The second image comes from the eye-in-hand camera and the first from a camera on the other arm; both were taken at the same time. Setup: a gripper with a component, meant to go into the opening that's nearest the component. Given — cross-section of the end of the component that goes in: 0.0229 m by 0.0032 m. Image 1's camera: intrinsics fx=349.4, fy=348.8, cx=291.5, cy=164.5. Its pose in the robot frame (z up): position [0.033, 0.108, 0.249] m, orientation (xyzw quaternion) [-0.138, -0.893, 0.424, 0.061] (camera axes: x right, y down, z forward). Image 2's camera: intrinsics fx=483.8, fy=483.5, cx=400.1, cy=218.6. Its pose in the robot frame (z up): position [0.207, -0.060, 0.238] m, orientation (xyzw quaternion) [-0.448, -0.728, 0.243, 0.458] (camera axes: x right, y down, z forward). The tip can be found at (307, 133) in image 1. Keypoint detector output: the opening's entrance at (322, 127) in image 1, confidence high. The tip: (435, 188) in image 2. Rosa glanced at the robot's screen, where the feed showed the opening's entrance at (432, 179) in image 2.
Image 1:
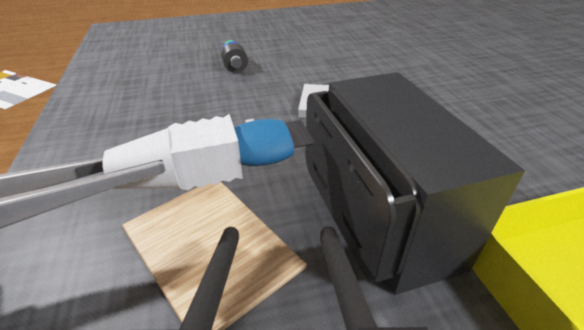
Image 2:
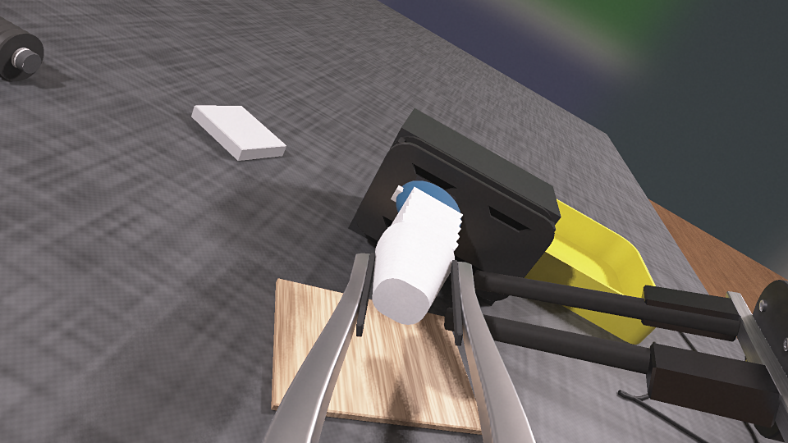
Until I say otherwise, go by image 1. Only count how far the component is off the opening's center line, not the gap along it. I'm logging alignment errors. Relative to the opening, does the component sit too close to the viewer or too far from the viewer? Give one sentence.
It sits too close to the viewer.
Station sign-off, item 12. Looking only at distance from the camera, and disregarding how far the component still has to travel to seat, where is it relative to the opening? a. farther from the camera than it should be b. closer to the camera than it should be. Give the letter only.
b
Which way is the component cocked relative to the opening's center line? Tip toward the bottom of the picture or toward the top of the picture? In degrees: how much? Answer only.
0 deg
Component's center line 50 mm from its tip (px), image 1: (214, 150)
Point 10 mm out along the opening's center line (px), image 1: (305, 130)
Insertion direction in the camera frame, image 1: [0.95, -0.19, 0.23]
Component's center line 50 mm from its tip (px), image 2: (421, 233)
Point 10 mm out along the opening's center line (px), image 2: (430, 186)
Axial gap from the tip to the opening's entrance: 9.6 mm
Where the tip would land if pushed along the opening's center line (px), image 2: (437, 181)
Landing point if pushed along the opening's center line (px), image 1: (324, 130)
